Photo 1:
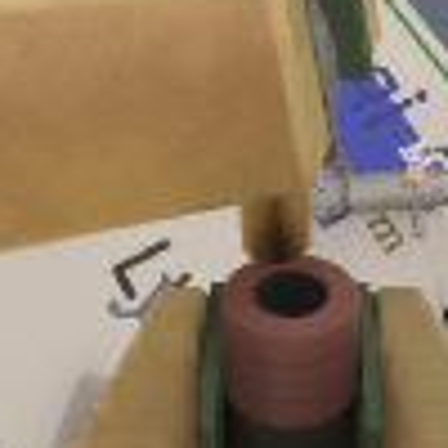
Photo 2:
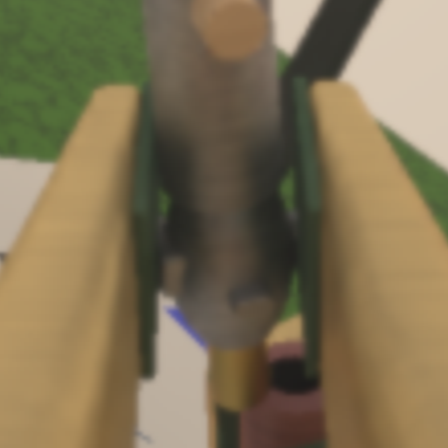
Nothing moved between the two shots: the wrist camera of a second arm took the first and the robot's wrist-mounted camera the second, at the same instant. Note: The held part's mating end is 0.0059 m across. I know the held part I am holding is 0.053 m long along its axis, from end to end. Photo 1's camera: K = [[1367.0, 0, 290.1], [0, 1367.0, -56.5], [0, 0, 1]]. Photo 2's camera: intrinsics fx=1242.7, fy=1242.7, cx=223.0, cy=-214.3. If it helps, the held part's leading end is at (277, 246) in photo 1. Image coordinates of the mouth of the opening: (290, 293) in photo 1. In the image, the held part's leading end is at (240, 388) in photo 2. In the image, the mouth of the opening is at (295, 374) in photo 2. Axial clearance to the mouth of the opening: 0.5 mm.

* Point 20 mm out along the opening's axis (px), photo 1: (290, 68)
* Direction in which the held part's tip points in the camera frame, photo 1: [0.08, 0.95, 0.29]
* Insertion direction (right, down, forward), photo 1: [0.00, 0.93, 0.37]
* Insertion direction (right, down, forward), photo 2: [0.02, 0.98, 0.17]
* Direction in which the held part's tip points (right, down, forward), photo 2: [0.08, 0.96, 0.27]
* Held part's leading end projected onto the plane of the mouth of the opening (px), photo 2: (240, 393)
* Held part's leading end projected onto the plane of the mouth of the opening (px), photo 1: (277, 251)
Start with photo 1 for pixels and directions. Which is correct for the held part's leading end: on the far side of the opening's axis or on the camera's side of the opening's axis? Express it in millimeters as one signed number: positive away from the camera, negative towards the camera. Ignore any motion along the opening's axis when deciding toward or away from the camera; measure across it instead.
+5.9
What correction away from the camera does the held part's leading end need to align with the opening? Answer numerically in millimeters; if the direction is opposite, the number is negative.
-5.9
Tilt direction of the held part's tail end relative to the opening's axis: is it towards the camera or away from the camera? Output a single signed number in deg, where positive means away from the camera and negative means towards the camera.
+5
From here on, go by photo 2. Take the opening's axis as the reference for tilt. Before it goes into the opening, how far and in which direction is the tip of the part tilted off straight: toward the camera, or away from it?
6° away from the camera
